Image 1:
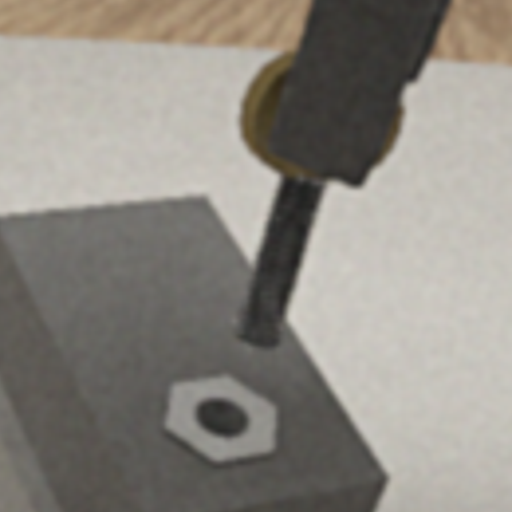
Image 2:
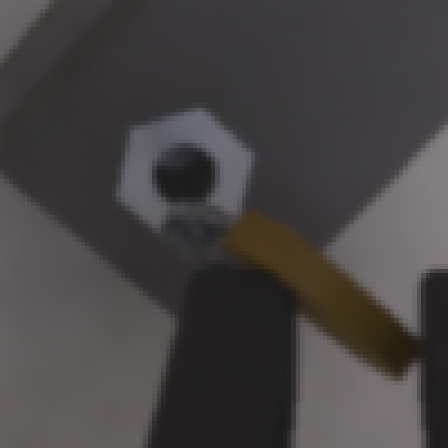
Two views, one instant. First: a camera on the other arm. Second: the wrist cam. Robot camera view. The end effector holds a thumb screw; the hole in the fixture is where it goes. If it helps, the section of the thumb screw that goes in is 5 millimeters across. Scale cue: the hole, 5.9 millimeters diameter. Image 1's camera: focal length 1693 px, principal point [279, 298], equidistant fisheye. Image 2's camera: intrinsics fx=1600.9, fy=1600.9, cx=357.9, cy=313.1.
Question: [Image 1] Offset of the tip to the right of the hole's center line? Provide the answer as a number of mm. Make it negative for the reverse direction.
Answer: 0.8

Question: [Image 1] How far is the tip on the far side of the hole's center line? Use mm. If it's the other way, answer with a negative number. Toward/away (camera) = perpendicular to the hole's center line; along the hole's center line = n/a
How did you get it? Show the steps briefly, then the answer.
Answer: Image 1: tip at [254, 342], hole at [222, 417]
Image 2: tip at [187, 226], hole at [185, 175]
Let g be the gap along the axis, d the offset away from image 1's camera, and s the offset to the right in image 1
s ≈ 0.8 mm
In image 1 it looks 8.0 mm out along the axis: 0.73 g + 0.68 d = 8.0
In image 2 it looks -0.9 mm across the axis (right is positive): 1.0 d - 0.06 s = -0.9
Solving: g = 11.8 mm, d = -0.9 mm
Answer: -0.9

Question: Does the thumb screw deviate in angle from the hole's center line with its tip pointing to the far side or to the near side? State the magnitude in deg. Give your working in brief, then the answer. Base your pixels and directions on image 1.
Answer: Tip at [254, 342]
10 mm back along its center line: [282, 248]
If it were straight, that would be at [279, 265]
The difference has a component of 22.1 px to the far side
At about 6.32 px/mm, that's 22.1 / 6.32 = 3.5 mm
Its back end leans asin(3.5 / 10) = 20° that way, so its tip points to the near side
Answer: Near side, 20°
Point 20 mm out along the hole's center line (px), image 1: [268, 270]
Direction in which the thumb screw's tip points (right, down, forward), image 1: [-0.28, 0.91, 0.31]
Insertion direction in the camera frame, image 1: [-0.24, 0.74, 0.62]
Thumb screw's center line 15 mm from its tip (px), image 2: [269, 268]
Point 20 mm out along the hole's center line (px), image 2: [204, 247]
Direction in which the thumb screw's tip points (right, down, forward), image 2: [-0.50, -0.26, 0.83]
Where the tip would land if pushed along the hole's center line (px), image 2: [177, 185]
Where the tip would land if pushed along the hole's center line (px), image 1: [227, 425]
